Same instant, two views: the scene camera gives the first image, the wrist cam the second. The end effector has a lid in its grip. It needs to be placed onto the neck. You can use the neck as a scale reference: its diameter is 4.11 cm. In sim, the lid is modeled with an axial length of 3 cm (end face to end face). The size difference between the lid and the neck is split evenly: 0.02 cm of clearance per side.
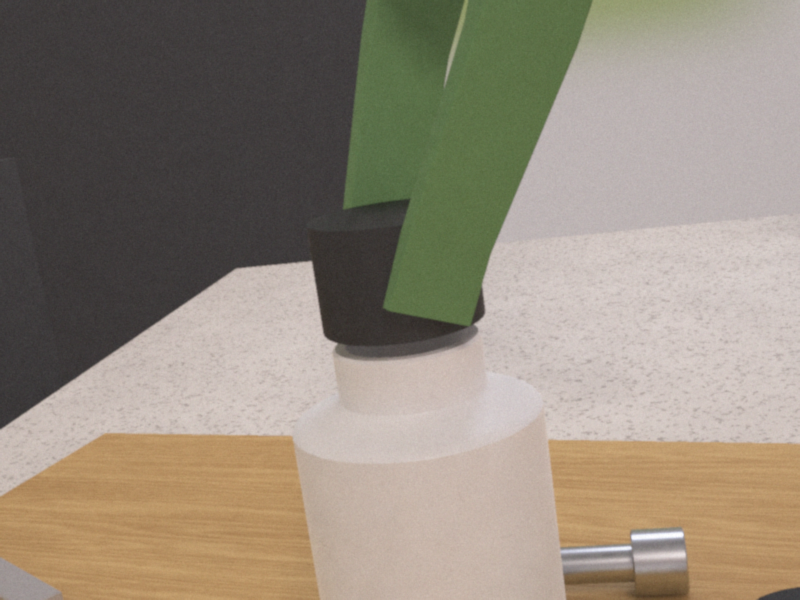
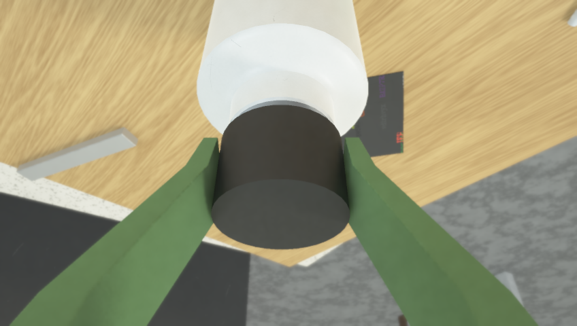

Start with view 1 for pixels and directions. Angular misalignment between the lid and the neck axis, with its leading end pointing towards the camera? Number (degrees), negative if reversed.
0
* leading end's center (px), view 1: [404, 322]
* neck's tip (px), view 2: [282, 138]
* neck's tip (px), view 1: [406, 338]
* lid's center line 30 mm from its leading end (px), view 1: [389, 213]
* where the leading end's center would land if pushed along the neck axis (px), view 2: [281, 138]
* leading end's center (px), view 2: [281, 148]
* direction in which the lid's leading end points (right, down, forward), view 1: [0.14, 0.96, 0.23]
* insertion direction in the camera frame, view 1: [0.14, 0.96, 0.23]
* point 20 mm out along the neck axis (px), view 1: [396, 267]
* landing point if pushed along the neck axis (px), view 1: [406, 338]
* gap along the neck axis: 4.7 mm
